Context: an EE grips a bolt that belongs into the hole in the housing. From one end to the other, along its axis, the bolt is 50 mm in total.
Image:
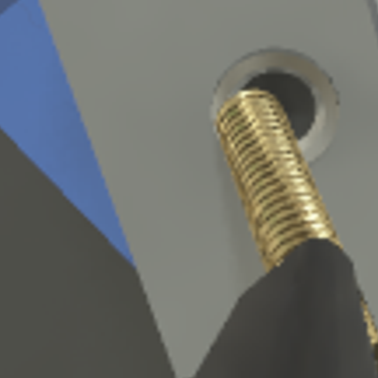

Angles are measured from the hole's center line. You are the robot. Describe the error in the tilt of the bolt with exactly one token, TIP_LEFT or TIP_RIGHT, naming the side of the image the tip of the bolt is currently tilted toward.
TIP_LEFT

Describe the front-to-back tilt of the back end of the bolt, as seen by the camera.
Leaning away from the camera

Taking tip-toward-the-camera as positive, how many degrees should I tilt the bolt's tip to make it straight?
-12.9 degrees

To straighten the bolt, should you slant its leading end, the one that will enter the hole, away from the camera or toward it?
away

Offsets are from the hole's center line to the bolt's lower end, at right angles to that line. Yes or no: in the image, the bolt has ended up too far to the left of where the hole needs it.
Yes

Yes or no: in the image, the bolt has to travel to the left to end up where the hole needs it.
No
